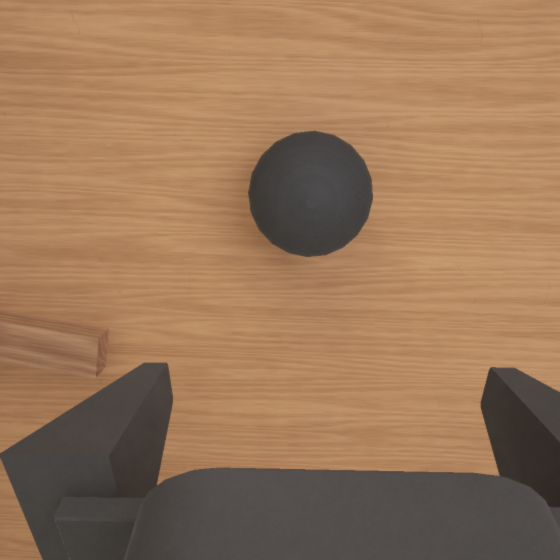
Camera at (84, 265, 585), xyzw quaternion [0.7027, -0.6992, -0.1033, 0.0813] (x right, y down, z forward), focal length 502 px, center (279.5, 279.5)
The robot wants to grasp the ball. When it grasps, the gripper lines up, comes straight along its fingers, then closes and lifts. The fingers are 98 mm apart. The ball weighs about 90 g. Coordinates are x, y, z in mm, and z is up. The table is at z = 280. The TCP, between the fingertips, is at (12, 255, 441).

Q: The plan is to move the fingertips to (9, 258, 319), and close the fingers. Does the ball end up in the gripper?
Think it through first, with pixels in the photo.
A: Open fingertips: (220, 284) and (398, 285)
Their height above the table: 39 mm
Way in: clear.
Between the pads: nothing. They close 9 mm to the side of it.
Answer: No.

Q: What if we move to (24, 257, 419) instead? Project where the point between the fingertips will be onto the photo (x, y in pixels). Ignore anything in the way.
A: (319, 323)

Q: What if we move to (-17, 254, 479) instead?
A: (337, 551)

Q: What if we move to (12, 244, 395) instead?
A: (347, 331)

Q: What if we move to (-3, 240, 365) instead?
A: (349, 338)
